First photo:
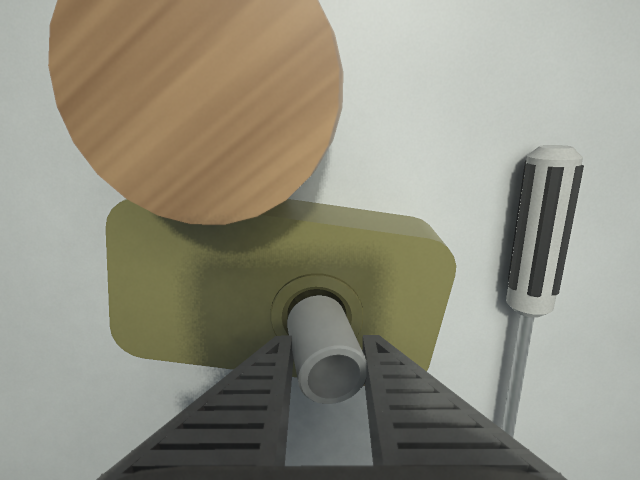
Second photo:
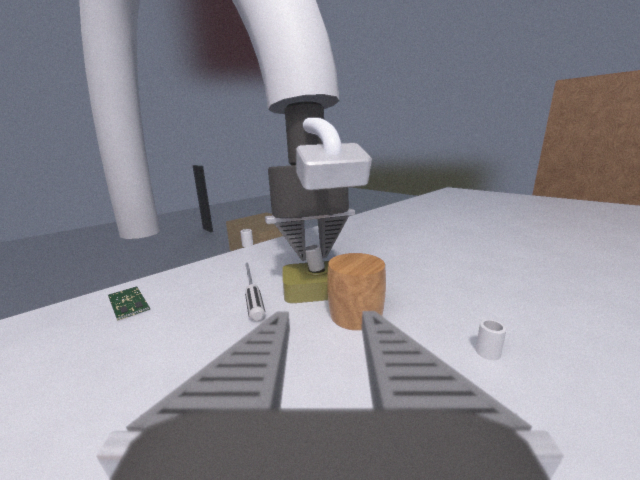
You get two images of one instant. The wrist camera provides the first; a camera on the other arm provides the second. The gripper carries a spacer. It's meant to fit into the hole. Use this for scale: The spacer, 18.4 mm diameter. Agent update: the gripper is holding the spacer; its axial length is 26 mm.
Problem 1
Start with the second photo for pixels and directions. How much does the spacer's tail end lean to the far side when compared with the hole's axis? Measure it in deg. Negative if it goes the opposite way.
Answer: -1
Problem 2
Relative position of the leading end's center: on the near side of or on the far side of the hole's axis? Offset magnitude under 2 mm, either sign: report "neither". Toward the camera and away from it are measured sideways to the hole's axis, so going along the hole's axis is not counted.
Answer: neither
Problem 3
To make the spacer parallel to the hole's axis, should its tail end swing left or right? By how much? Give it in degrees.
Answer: Right, 11°
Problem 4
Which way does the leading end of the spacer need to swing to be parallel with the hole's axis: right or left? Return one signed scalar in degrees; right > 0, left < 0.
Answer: -11
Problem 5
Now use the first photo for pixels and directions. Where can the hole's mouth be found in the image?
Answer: (316, 318)
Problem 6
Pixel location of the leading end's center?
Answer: (316, 321)
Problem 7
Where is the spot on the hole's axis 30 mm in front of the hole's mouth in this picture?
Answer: (314, 382)
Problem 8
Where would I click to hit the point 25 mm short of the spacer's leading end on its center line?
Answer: (333, 374)
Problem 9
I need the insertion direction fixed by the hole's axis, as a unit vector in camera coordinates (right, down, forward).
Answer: [0.01, -0.34, 0.94]
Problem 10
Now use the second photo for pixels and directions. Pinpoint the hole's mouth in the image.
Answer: (316, 269)
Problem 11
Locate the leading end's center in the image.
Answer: (317, 267)
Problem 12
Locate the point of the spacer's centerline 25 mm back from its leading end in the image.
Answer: (312, 248)
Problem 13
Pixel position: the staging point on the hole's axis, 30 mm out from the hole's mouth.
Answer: (316, 245)
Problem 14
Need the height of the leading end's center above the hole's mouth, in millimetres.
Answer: 1.9 mm
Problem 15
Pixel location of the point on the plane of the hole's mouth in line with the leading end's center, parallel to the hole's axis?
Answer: (317, 269)
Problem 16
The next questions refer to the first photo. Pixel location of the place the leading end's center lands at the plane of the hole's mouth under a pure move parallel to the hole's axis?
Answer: (316, 318)
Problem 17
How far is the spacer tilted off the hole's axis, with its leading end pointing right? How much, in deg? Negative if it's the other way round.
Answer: -11
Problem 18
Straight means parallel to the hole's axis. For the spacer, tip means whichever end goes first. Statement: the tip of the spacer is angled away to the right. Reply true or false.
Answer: false
